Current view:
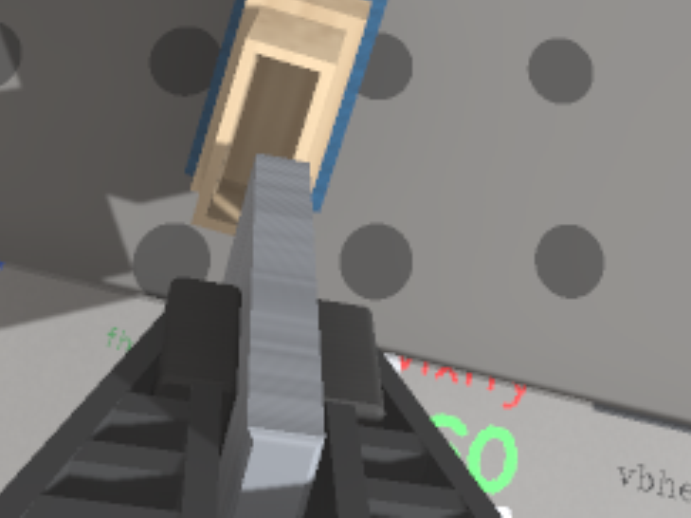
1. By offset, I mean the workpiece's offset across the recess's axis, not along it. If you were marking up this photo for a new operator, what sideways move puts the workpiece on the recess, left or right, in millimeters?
Left, 3.4 mm

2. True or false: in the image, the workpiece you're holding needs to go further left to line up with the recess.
True

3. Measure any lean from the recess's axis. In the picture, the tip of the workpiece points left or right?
left

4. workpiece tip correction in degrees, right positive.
8

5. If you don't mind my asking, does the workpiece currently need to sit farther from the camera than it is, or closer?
closer

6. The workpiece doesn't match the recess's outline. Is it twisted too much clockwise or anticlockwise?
anticlockwise

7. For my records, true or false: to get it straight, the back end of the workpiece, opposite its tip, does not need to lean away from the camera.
False
